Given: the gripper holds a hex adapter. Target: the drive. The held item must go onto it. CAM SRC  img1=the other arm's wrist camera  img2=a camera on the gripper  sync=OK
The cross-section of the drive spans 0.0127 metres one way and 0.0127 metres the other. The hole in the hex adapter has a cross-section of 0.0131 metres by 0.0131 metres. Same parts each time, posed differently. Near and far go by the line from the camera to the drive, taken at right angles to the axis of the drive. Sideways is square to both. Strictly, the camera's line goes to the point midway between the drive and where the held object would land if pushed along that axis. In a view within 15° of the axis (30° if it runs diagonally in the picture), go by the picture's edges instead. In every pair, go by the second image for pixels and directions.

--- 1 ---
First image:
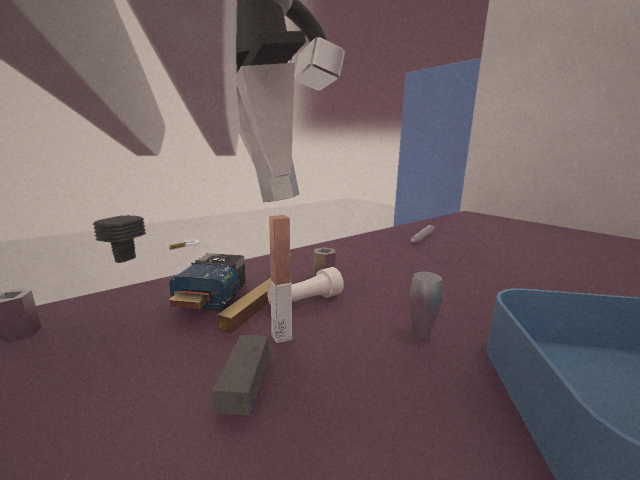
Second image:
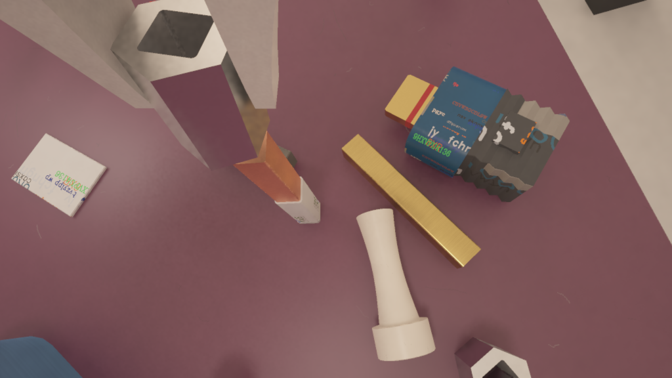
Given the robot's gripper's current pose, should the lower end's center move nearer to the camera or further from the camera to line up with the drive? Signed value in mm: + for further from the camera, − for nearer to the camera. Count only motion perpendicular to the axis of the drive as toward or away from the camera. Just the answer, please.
0.3
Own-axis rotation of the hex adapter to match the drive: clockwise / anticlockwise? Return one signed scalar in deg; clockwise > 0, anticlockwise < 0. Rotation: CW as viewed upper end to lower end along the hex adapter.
-10
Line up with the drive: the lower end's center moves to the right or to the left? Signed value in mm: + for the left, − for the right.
-2.2
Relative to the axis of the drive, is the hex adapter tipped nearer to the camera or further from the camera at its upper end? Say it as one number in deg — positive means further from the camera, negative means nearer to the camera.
1
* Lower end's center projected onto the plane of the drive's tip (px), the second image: (244, 151)

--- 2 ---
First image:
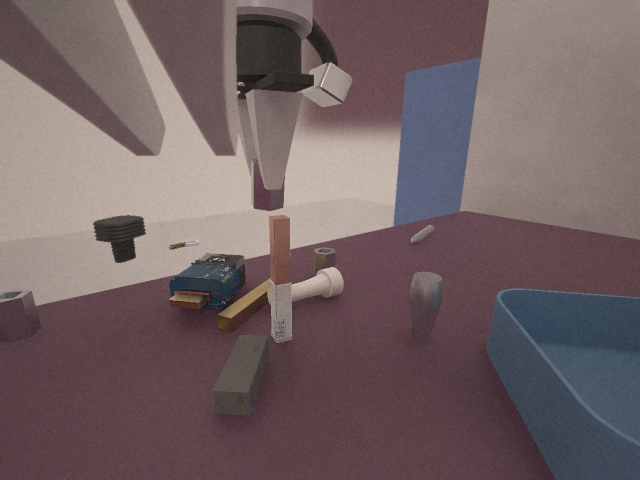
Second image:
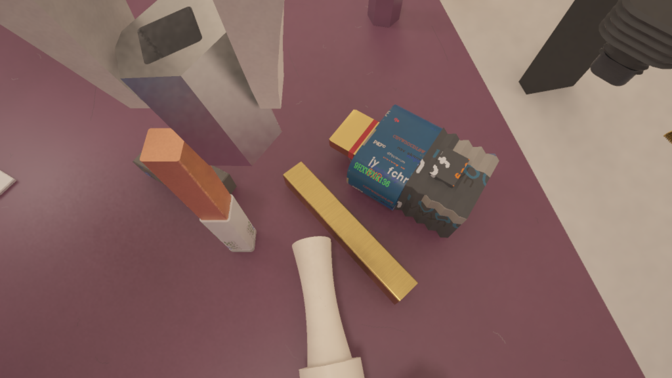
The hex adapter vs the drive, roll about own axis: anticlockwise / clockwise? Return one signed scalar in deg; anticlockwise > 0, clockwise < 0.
24
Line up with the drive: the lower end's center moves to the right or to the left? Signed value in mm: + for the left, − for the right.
21.8
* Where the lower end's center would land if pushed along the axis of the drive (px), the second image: (243, 141)

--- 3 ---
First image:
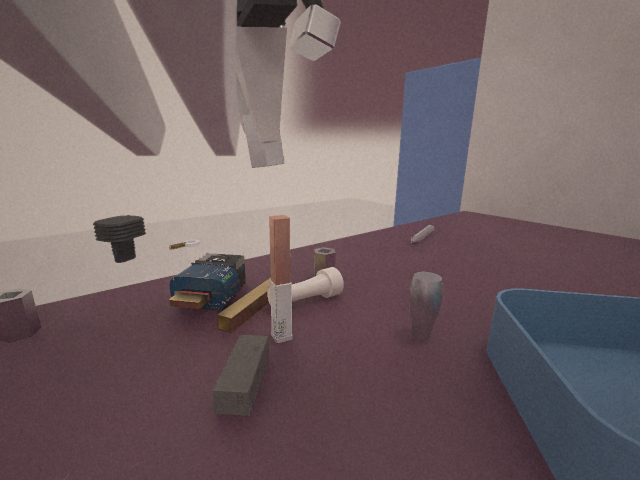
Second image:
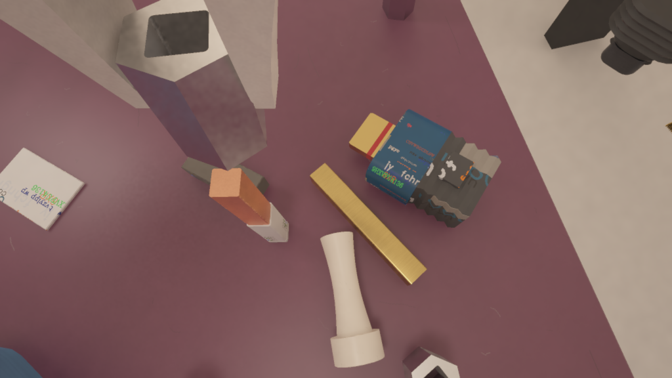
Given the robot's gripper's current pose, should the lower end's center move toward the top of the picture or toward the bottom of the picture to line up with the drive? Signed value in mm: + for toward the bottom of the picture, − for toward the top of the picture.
2.5
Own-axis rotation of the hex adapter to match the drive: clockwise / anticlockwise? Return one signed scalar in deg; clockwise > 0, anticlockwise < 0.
9
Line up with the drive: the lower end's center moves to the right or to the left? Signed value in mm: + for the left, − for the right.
14.4
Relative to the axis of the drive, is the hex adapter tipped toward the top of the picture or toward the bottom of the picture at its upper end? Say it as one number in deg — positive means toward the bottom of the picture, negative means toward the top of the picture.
-7
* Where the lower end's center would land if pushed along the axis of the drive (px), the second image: (259, 176)

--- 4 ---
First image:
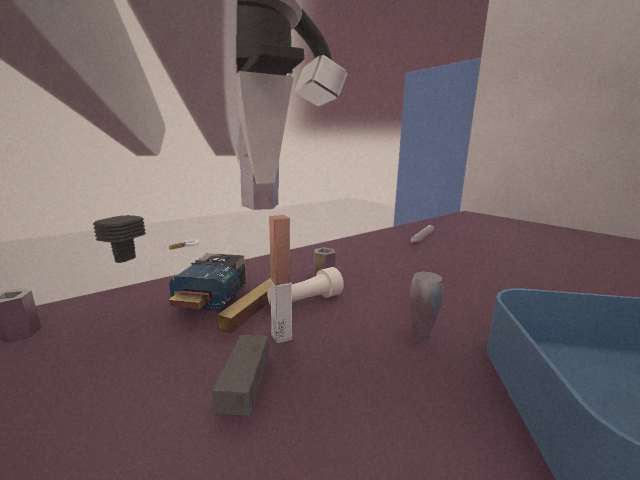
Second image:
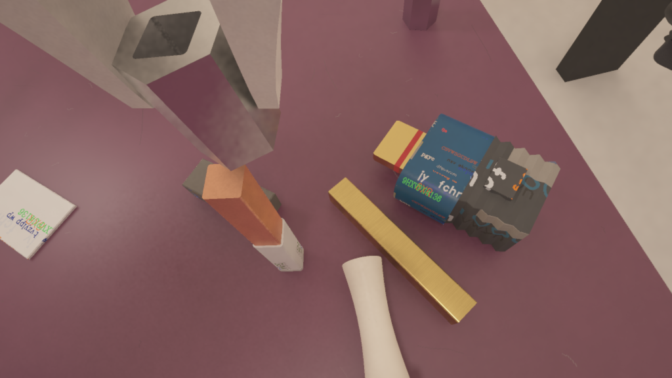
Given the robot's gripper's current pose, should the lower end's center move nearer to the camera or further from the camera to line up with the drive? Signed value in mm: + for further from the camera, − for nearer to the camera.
-5.4
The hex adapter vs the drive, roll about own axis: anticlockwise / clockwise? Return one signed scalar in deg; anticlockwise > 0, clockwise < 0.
-6
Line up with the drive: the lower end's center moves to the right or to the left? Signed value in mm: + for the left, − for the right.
13.1
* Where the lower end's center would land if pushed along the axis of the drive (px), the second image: (250, 147)

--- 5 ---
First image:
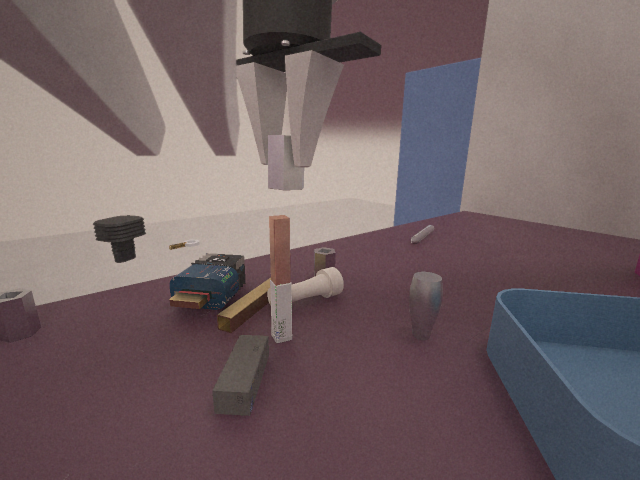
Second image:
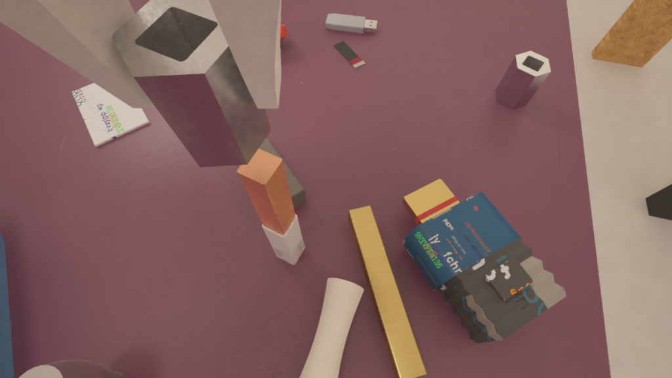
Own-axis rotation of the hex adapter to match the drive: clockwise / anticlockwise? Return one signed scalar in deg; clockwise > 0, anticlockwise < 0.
1
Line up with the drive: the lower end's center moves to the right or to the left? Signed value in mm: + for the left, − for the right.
-6.2
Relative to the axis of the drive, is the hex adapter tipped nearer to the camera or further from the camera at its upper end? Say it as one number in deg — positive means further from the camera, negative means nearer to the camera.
-2
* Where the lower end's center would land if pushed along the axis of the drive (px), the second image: (243, 170)
